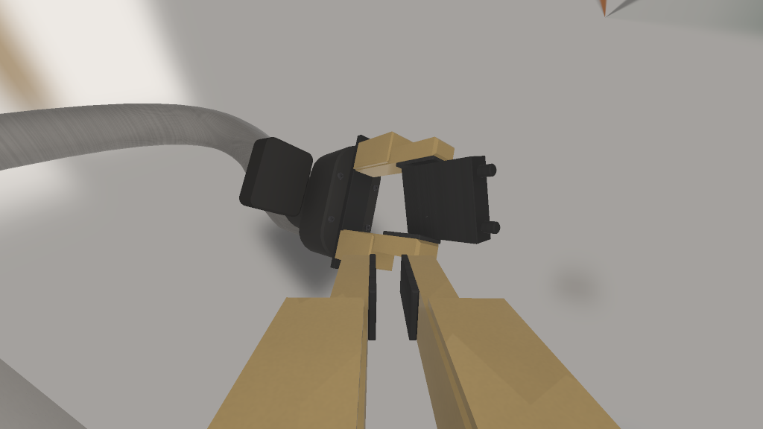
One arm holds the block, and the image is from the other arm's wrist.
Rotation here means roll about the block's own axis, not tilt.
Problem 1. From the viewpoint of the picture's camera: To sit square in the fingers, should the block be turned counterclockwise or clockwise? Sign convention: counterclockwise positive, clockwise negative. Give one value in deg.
-21.1
